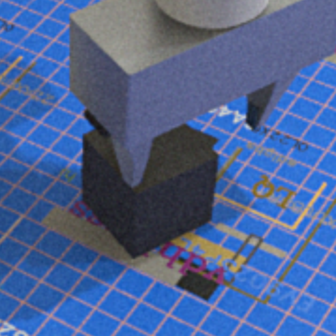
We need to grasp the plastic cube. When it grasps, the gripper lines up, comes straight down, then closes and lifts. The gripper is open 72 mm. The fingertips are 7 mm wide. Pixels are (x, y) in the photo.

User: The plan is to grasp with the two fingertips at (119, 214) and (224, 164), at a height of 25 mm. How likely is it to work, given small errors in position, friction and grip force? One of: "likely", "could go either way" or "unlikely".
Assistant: could go either way
